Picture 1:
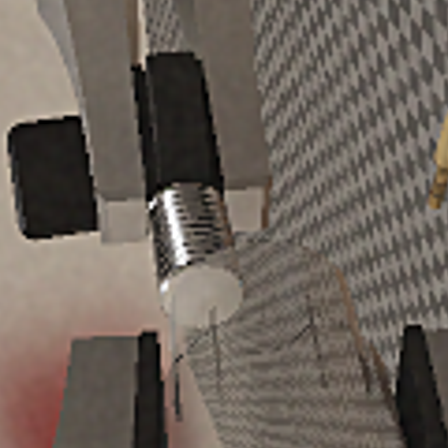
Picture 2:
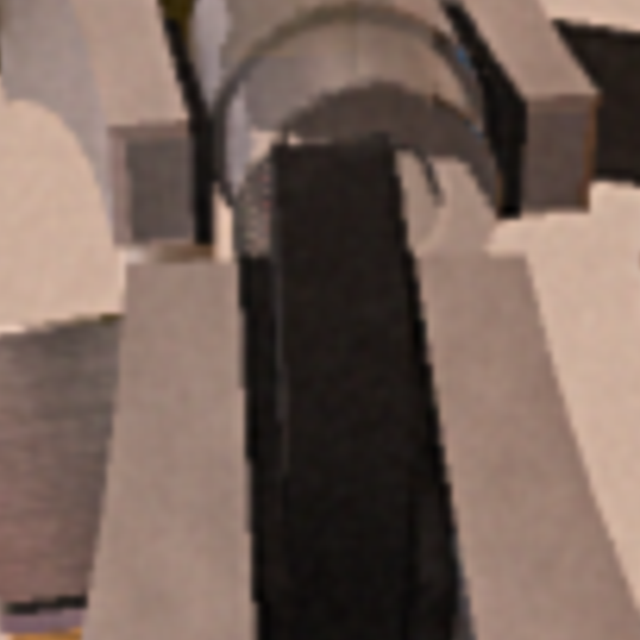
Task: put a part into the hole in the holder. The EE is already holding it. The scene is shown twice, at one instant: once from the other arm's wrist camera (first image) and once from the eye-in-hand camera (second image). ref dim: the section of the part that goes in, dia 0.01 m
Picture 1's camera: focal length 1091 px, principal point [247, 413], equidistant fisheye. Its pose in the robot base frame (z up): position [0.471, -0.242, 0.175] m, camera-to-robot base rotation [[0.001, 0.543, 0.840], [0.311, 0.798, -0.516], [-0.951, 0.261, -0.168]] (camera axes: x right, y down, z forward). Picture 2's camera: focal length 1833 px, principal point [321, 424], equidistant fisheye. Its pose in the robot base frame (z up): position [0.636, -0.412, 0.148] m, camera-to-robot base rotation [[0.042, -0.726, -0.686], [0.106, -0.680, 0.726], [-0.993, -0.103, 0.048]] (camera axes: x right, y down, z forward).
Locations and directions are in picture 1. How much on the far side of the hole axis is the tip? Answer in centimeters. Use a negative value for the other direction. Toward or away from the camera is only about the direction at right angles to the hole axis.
0.43
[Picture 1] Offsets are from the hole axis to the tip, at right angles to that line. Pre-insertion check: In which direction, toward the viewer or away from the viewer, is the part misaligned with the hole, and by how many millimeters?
Away from the viewer, 4.3 mm
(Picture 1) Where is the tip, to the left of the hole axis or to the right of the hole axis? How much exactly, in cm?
0.59 cm left
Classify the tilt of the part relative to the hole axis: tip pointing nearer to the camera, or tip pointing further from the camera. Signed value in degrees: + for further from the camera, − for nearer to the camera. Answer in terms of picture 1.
0.9
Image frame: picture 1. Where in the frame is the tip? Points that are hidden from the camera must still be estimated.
[202, 297]
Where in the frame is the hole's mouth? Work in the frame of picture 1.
[260, 310]
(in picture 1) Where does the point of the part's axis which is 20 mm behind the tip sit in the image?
[183, 195]
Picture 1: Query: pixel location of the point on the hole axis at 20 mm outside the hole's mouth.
[242, 200]
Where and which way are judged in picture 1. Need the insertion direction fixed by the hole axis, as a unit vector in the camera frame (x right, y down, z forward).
[0.09, 0.72, -0.69]
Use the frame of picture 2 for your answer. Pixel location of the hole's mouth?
[371, 208]
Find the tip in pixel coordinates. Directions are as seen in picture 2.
[307, 202]
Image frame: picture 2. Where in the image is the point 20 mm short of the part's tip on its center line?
[326, 361]
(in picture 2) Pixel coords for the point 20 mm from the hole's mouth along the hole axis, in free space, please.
[417, 350]
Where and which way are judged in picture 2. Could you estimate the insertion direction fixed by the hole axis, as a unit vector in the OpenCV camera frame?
[-0.12, -0.54, 0.84]
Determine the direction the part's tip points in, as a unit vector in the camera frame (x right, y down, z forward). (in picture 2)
[-0.06, -0.55, 0.84]
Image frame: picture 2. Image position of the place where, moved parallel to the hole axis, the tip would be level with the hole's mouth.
[293, 150]
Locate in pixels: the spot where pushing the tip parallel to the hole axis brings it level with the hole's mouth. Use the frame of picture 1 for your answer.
[208, 348]
